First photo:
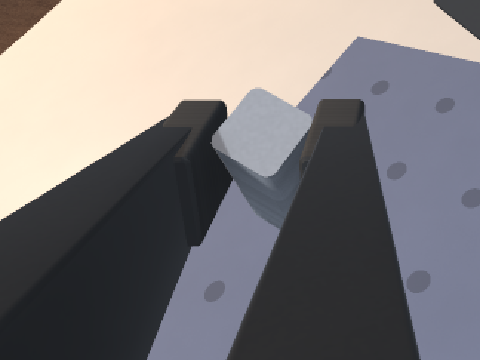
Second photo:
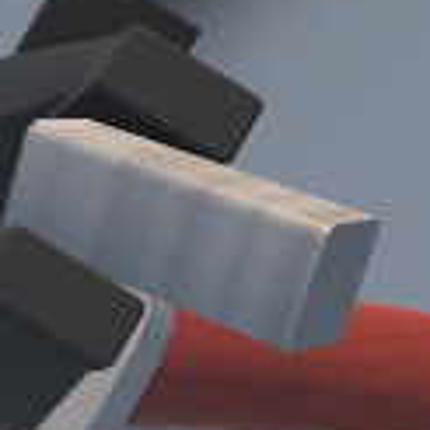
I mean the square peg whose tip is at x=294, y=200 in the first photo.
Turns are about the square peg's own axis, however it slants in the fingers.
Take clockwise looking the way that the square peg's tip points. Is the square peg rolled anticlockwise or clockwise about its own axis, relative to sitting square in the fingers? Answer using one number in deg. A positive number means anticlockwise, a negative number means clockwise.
-31
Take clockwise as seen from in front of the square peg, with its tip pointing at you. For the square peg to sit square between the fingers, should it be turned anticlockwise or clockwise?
clockwise
